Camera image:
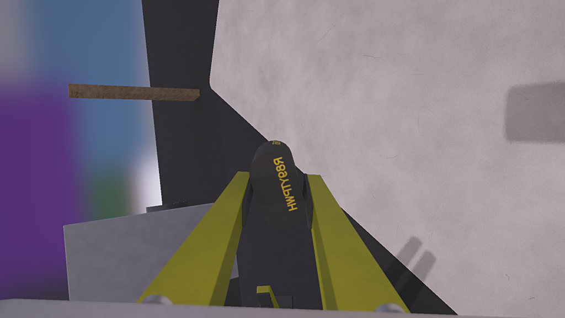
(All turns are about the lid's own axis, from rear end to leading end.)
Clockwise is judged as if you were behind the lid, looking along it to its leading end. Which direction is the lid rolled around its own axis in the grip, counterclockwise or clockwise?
Counterclockwise

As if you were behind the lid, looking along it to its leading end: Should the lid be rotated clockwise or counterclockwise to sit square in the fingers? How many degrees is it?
18.8° clockwise
